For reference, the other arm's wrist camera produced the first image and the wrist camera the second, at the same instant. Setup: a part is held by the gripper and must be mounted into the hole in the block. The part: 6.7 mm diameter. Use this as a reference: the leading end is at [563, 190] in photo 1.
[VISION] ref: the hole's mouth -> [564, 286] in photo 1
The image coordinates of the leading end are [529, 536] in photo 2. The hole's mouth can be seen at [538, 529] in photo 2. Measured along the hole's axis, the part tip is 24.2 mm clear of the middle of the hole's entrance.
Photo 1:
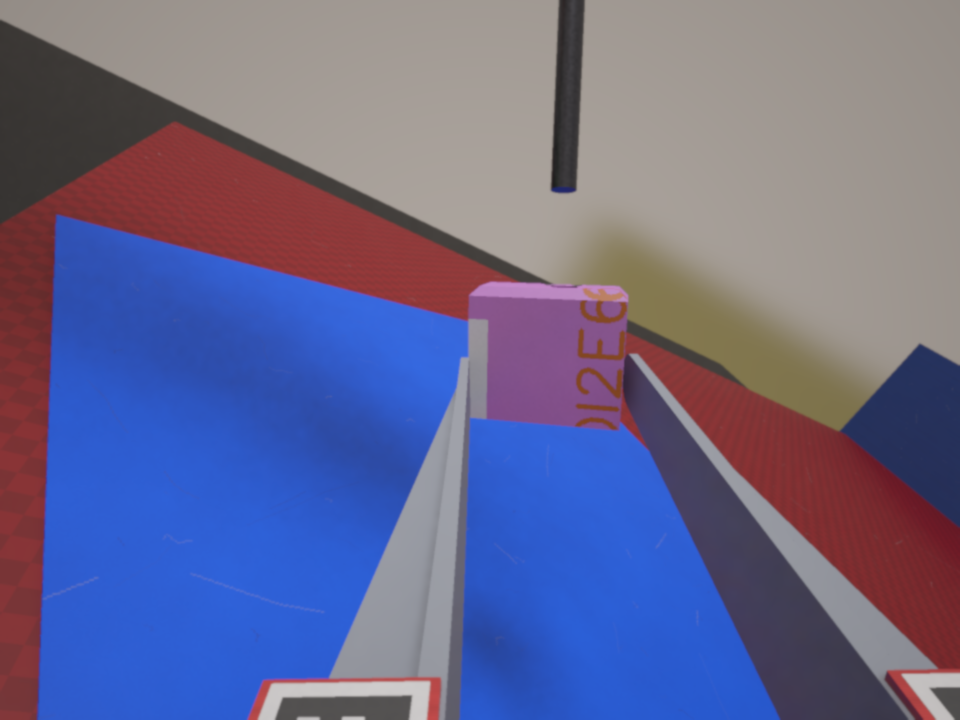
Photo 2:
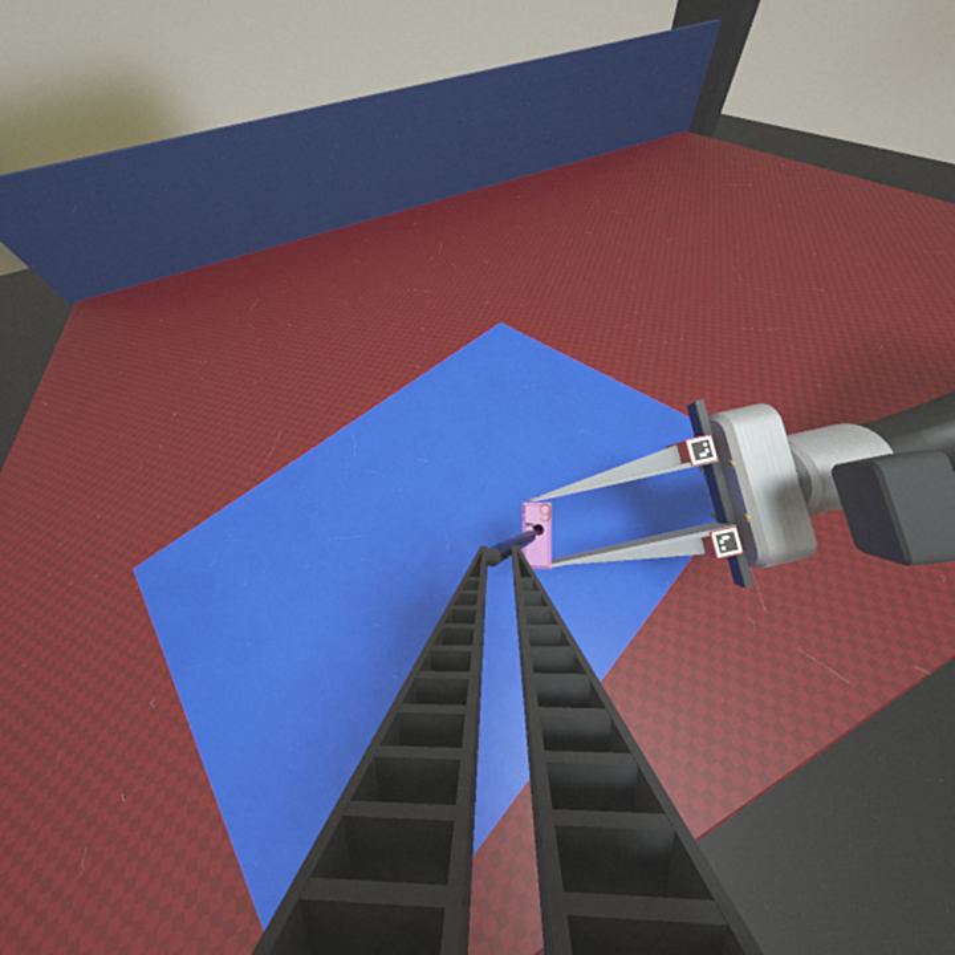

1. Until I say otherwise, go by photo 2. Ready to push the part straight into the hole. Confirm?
No. Swing the part's tail end 9.9° right, pivoting on its leading end. Move the part 4 mm right and 2 mm up in the image. Then guide it straight in.
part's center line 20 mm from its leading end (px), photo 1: [567, 110]
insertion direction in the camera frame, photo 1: [-0.01, 0.98, 0.21]
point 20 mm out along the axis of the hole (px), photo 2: [538, 532]
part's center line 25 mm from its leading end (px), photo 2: [519, 542]
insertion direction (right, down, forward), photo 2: [0.18, 0.07, 0.98]
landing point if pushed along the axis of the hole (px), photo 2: [530, 532]
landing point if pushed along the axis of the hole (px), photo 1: [559, 285]
